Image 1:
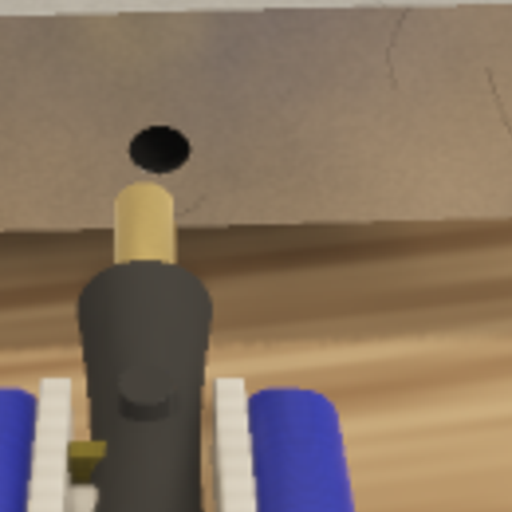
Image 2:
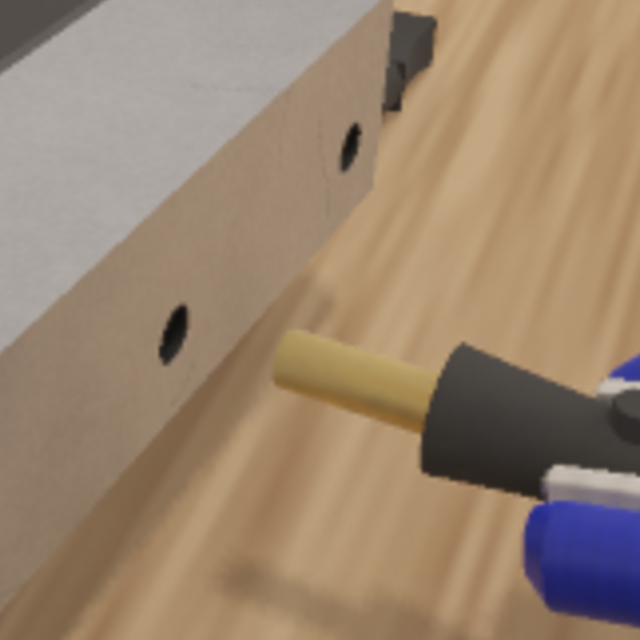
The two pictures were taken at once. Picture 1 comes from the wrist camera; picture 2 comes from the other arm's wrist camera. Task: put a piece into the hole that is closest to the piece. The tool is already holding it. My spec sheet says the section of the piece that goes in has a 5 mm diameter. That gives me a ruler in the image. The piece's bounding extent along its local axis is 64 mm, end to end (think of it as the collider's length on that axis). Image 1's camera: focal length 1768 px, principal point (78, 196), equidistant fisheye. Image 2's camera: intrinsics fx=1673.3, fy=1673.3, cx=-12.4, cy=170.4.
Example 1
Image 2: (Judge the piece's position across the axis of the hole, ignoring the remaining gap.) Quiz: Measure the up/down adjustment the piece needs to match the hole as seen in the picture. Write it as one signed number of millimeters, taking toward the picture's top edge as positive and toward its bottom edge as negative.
-1.1 mm
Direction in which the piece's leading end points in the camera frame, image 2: [-0.84, -0.24, 0.49]
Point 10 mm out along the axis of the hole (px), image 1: (161, 222)
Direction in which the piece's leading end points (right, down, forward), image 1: [0.02, -0.62, 0.79]
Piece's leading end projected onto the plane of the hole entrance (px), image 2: (167, 318)

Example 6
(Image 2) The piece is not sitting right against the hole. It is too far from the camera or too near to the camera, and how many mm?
Too near to the camera, by 2.7 mm.
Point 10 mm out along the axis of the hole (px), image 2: (282, 371)
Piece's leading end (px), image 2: (284, 357)

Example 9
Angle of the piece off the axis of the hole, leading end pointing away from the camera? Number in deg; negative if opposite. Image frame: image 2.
1
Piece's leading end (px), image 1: (143, 204)
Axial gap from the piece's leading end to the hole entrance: 10.6 mm
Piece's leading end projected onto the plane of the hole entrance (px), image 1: (142, 128)
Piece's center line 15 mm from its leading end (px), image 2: (465, 415)
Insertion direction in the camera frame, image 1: [0.02, -0.63, 0.77]
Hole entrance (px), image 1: (159, 150)
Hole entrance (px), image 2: (174, 334)

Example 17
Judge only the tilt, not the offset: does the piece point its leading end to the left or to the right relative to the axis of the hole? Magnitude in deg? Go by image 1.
0 degrees
